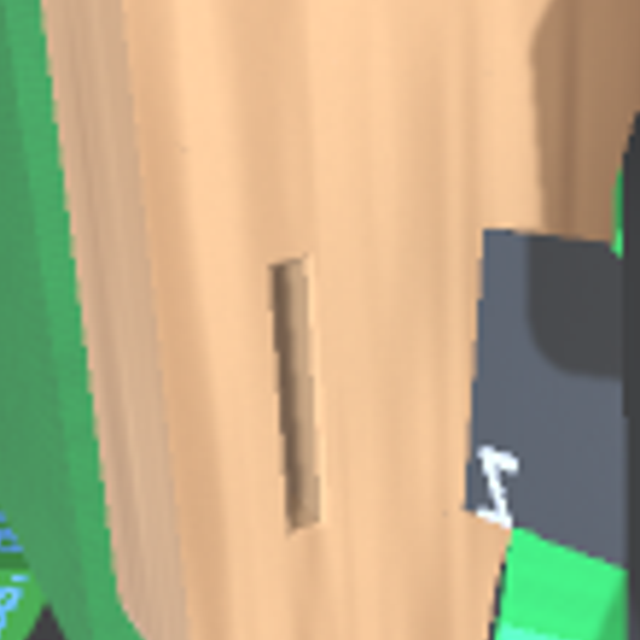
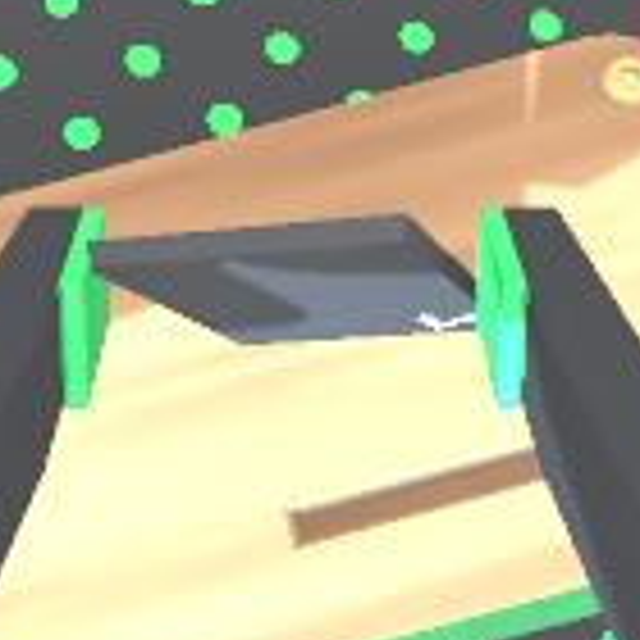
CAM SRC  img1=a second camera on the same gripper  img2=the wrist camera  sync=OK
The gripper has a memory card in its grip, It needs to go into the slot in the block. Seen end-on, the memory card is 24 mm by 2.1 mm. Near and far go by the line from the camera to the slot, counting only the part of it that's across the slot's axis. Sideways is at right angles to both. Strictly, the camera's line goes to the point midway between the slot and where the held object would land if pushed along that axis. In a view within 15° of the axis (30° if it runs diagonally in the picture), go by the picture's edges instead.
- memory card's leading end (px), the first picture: [482, 370]
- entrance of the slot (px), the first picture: [300, 402]
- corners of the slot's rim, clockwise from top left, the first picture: [275, 268], [308, 261], [323, 524], [293, 534]
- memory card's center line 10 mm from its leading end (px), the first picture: [551, 387]
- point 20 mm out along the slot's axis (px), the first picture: [418, 513]
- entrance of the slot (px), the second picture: [428, 489]
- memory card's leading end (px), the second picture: [370, 326]
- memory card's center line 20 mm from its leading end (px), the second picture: [296, 277]
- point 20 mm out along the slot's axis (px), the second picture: [432, 463]
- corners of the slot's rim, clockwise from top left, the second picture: [289, 510], [559, 436], [568, 468], [297, 542]
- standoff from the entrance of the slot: 4.7 mm
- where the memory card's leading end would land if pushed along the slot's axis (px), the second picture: [371, 336]
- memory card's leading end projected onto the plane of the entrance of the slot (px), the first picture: [454, 348]
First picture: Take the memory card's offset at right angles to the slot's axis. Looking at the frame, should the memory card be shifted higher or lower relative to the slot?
Lower
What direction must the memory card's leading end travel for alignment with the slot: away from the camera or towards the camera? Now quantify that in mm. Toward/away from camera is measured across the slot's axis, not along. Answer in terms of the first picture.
8.7 mm towards
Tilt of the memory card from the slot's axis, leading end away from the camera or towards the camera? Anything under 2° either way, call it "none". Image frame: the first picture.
away
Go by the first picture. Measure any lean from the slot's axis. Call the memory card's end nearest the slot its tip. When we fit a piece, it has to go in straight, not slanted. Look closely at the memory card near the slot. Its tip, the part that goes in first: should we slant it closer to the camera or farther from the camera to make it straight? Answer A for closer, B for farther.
A
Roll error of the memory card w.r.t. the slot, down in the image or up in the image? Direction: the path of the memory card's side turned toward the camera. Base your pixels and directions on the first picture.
up
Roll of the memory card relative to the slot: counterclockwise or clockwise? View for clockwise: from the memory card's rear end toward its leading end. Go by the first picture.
clockwise
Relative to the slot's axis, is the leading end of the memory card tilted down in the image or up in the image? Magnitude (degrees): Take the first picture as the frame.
12.9° down
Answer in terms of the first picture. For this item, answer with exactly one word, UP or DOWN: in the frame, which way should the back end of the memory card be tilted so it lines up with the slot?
DOWN
